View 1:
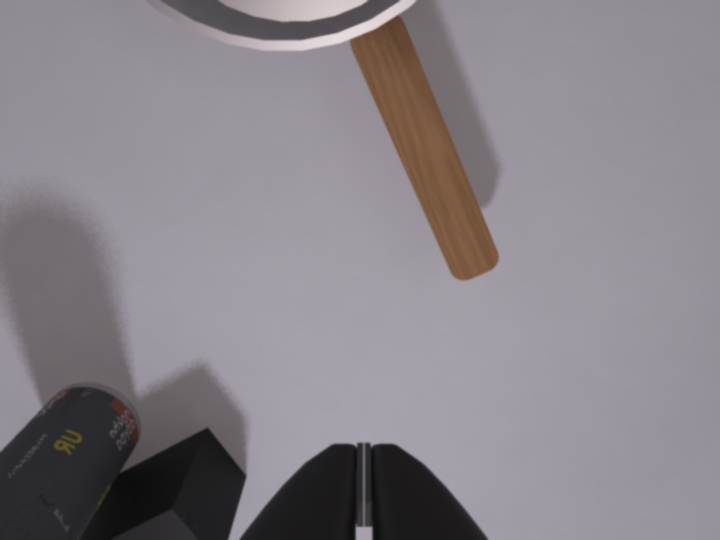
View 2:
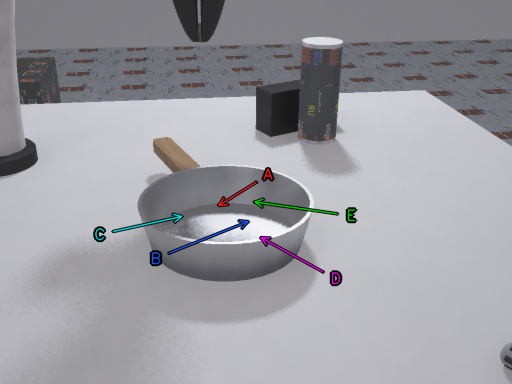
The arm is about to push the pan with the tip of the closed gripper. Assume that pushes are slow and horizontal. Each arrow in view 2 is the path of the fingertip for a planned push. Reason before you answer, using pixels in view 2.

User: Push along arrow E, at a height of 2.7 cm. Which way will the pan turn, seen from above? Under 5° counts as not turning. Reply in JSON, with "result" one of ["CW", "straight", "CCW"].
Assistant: Center of mass: (223, 222)
Path: (337, 213) to (254, 201)
Looking along the push, its line passes 2.8 cm right of the center of mass.
Pushing on the right turns it counterclockwise.
Answer: {"result": "CCW"}
